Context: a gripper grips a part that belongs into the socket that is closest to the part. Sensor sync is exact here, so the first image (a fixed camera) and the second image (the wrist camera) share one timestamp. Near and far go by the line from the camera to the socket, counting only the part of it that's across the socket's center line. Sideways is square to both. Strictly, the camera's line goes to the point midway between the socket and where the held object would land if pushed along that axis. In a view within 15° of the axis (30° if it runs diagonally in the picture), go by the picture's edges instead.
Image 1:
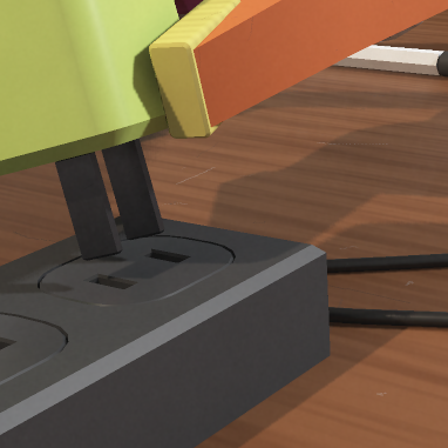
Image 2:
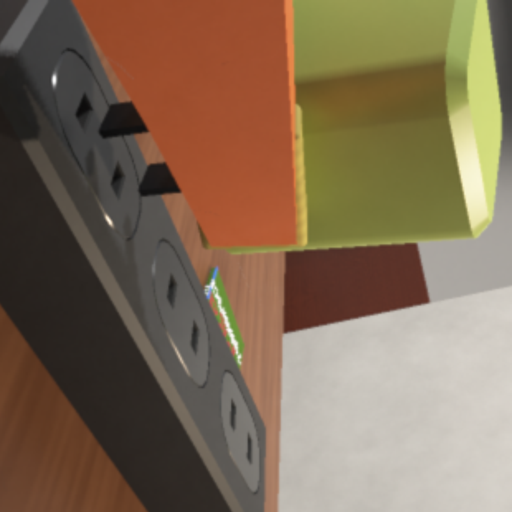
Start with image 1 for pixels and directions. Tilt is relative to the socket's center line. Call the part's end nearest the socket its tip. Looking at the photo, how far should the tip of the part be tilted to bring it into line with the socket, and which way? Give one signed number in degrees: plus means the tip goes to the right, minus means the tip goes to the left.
-11°
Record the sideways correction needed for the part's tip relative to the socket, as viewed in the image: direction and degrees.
Left, 11°
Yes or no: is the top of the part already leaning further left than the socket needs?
yes
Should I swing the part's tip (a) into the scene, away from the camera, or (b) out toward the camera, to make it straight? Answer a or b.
a
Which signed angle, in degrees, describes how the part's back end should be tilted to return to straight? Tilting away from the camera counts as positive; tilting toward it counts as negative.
-12°
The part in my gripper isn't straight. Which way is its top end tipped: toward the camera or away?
Away from the camera.
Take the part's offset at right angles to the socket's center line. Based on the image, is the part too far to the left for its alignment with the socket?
Yes
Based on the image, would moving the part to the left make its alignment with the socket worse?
Yes
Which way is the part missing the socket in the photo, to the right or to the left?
It's missing it to the left.
